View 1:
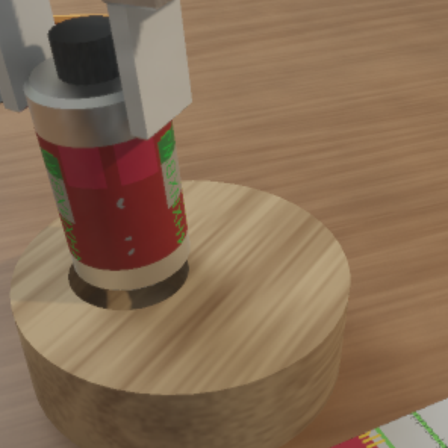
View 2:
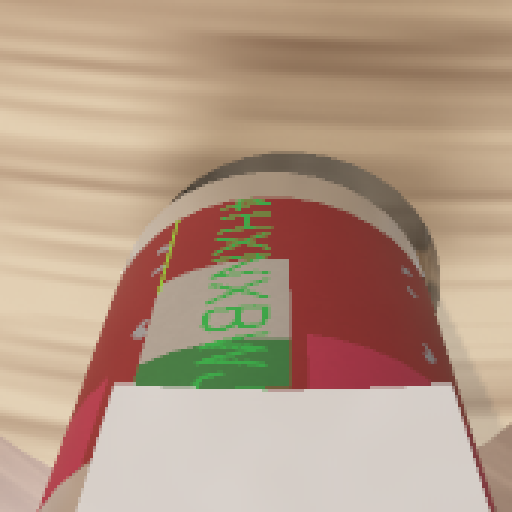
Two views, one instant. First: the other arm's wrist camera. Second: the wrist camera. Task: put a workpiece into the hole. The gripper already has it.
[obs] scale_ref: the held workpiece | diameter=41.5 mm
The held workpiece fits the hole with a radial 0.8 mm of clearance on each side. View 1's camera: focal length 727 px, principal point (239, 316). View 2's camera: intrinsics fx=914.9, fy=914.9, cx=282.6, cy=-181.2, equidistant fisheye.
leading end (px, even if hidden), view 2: (272, 300)
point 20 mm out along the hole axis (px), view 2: (285, 357)
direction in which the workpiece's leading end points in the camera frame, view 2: [0.00, 0.00, 1.00]
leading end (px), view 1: (132, 256)
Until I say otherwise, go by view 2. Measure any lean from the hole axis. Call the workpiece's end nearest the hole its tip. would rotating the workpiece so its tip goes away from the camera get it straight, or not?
yes
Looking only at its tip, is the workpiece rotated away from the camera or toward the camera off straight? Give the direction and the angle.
Toward the camera, 3°
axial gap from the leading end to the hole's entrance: 5 mm
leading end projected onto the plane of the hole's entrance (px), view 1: (134, 267)
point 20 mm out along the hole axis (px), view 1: (123, 224)
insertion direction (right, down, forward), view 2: [0.04, 0.06, 1.00]
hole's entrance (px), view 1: (129, 270)
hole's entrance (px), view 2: (290, 290)
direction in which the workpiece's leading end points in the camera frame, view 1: [0.07, 0.74, 0.67]
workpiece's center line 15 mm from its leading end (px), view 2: (271, 358)
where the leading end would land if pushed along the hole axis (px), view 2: (274, 285)
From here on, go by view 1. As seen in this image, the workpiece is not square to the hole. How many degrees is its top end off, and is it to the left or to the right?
4 degrees, to the left
